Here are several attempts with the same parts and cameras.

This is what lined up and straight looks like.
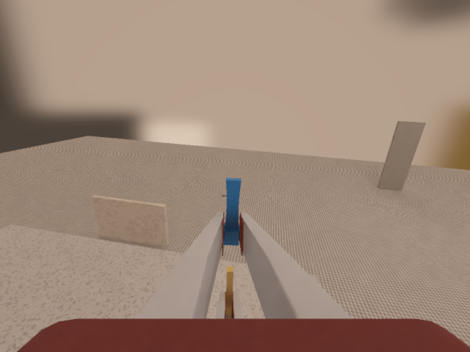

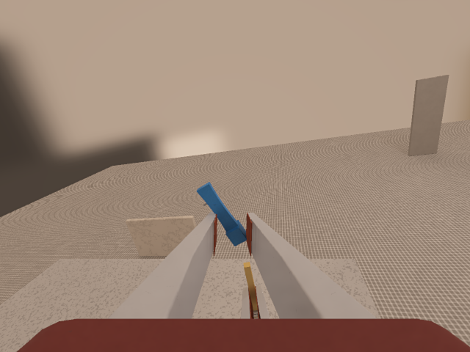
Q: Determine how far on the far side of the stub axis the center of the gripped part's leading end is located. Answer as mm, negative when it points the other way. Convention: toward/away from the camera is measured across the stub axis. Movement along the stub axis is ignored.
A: -5.6

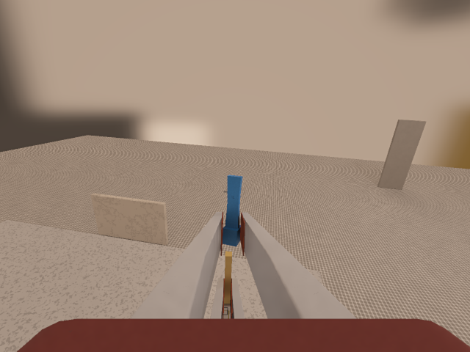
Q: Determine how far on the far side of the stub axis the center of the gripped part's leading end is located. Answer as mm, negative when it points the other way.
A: -0.9
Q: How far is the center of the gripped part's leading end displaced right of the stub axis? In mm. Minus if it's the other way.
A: 2.0

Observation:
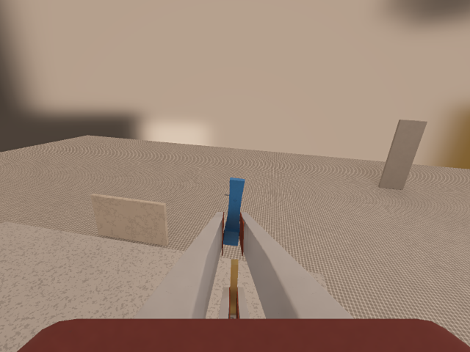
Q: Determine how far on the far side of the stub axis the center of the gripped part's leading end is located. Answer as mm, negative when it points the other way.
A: 10.5
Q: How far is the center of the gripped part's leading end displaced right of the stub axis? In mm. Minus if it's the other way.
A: -3.7

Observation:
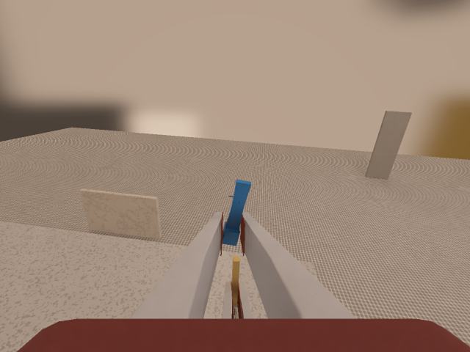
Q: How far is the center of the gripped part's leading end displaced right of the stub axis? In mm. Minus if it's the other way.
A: -6.7

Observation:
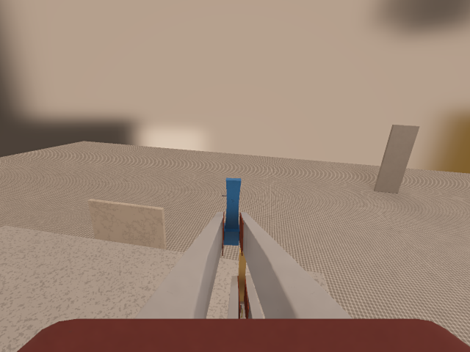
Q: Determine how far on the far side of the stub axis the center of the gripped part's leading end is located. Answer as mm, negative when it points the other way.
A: -1.8
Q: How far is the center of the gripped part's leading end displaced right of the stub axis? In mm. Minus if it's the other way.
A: -10.1

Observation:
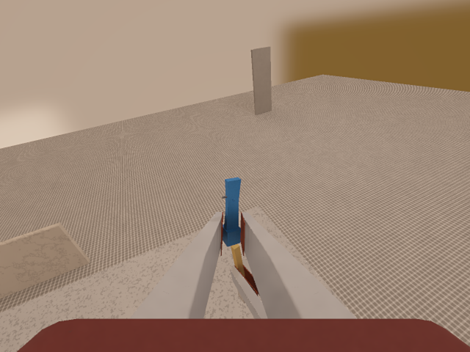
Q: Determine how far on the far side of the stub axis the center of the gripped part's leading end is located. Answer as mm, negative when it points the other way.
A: -3.0
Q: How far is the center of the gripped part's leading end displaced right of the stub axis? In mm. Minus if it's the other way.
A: -2.6

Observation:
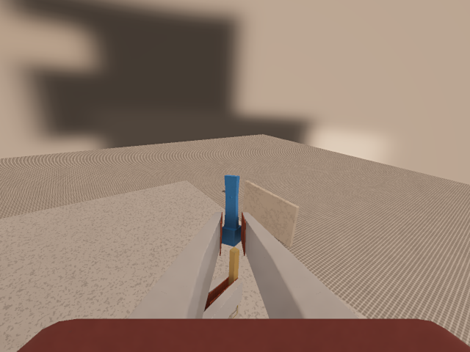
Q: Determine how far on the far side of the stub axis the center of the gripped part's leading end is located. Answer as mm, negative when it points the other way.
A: -0.1
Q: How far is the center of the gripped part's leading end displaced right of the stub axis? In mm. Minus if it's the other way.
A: -2.9
